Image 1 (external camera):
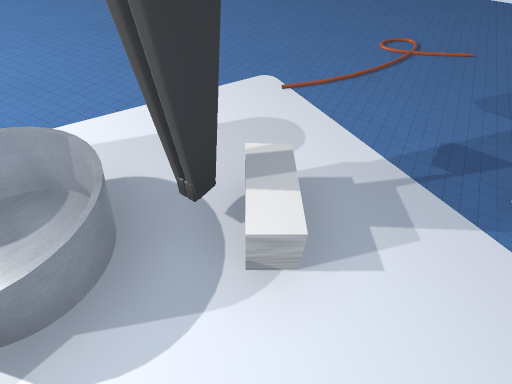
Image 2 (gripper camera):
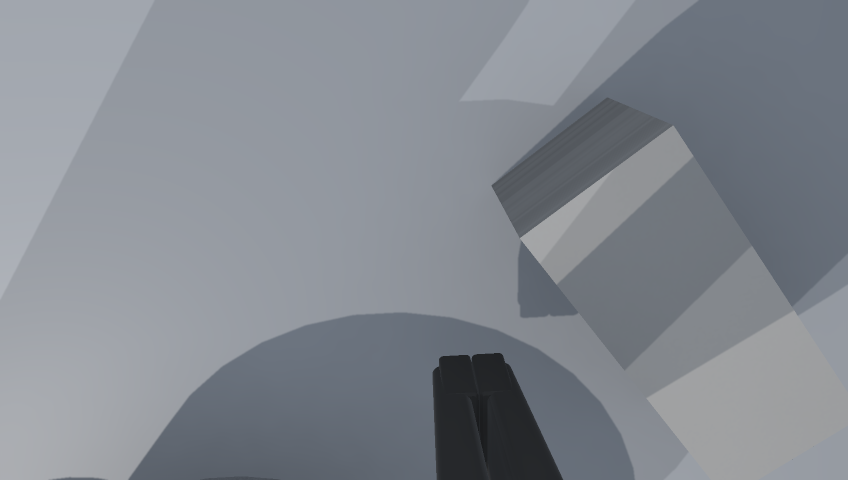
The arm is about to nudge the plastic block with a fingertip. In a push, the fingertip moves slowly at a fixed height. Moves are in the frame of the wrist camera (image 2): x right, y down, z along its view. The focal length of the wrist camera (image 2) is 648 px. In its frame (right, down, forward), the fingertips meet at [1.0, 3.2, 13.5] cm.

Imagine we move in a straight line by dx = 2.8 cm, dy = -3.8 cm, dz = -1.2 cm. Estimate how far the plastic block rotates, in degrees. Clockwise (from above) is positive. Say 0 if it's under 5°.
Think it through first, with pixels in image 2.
The push goes from [471, 394] to [622, 210].
In image 2, it goes mostly up.
The center of mass is at [665, 293]. Projected to the push's height, it's at [672, 300].
The push's line passes left of the center of mass.
Pushing up, left of the center of mass, turns it clockwise.
Answer: 38

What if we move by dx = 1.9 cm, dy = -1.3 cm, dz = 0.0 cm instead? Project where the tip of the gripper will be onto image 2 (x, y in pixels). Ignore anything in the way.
[564, 333]

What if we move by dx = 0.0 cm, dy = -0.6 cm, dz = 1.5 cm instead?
[464, 353]

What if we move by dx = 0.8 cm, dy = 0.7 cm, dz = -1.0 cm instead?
[517, 444]
